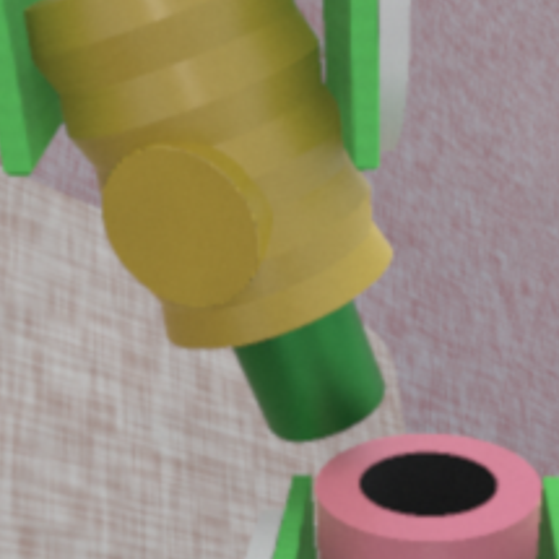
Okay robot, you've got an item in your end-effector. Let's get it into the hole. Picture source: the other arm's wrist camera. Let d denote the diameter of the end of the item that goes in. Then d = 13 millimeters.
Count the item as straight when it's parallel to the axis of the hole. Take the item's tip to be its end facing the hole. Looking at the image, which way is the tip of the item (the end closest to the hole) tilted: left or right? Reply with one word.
right
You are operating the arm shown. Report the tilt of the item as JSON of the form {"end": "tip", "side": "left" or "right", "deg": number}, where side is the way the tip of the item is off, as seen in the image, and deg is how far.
{"end": "tip", "side": "right", "deg": 18.5}
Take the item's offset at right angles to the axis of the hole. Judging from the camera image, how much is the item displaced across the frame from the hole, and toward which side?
10.0 mm toward the left
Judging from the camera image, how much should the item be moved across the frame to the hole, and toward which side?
10.0 mm toward the right
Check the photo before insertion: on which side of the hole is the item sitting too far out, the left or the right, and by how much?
The left, 10.0 mm
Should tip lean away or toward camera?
toward
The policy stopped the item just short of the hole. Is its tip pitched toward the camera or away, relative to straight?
Its tip is pitched away from the camera.
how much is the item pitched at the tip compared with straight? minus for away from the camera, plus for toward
-2.9°
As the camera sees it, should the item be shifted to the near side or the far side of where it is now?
the near side
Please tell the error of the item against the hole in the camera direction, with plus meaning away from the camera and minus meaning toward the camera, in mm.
+9.4 mm
